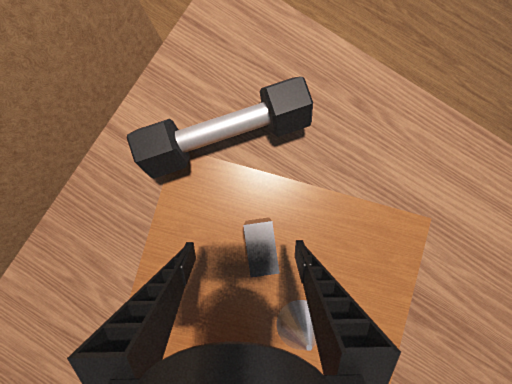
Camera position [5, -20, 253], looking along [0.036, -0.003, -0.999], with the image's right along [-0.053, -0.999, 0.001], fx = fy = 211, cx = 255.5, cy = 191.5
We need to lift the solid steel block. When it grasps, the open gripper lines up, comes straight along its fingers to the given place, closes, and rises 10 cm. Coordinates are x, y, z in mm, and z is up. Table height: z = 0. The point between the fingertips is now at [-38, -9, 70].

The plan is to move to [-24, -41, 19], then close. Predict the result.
It's held firmly, and lifts cleanly.

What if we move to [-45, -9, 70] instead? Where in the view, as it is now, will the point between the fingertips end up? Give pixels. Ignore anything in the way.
[245, 258]

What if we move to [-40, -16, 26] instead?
[253, 241]
